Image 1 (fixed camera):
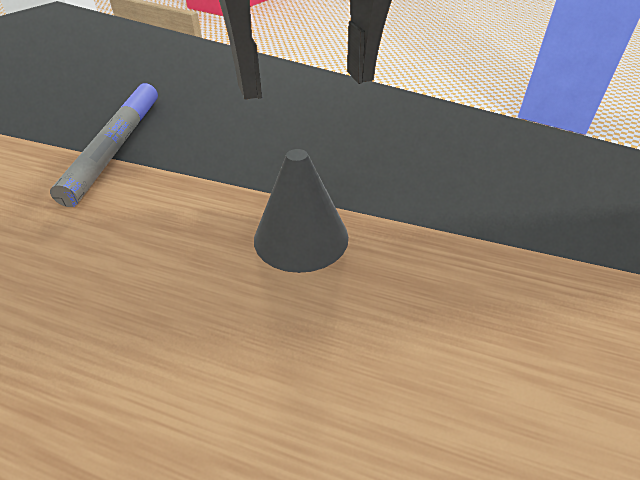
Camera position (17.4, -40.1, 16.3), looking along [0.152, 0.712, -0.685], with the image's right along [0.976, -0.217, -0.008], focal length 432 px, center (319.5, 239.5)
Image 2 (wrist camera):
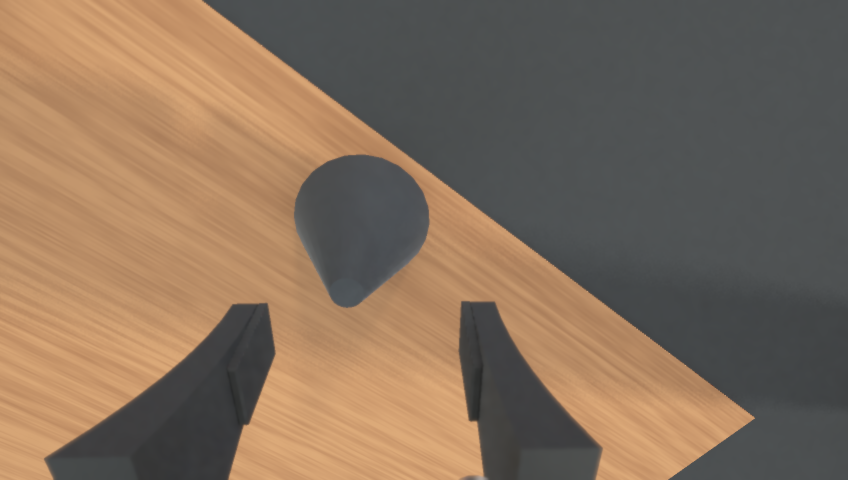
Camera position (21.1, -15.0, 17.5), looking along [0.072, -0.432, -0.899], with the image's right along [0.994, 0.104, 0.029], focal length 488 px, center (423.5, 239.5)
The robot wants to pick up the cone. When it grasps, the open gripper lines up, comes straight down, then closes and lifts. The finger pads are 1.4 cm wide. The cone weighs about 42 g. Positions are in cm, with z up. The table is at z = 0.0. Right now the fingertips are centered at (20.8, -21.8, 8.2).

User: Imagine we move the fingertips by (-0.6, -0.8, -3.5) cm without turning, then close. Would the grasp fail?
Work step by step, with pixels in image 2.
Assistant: Open fingertips: (281, 278) and (424, 277)
Their height above the table: 4.7 cm
Way in: clear.
The fingers overlap it by 0.6 cm from their tips.
Width at the pads: 1.3 cm
Once gripped, the pads press on it about 20° from head-on.
Weight: about 42 g
Center of mass: (358, 238), 0.1 cm horizontally from the middle of where it's gripped
The pads can hold that.
Answer: No

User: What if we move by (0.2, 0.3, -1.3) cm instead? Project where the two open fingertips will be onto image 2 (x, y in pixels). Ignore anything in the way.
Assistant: (291, 290) and (462, 288)

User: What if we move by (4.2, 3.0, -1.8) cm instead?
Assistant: (462, 195) and (637, 194)

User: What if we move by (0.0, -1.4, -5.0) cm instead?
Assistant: (311, 273) and (439, 272)
